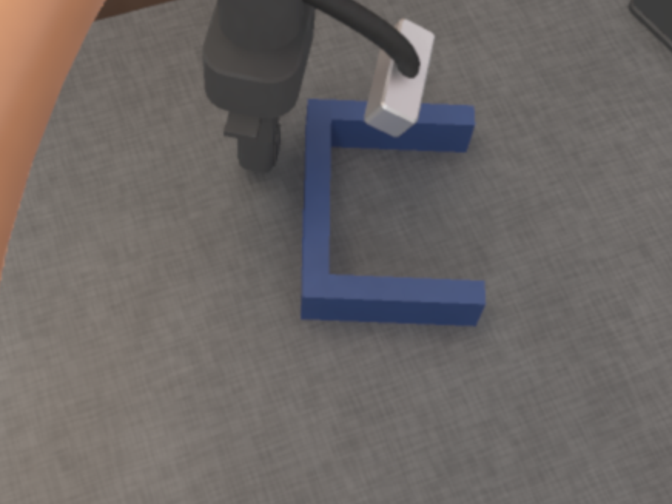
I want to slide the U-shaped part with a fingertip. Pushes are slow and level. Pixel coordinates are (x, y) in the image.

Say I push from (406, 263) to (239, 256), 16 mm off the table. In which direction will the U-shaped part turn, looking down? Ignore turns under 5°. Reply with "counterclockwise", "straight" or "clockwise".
clockwise

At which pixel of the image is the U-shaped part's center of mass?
(364, 208)

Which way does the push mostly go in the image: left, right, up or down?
left
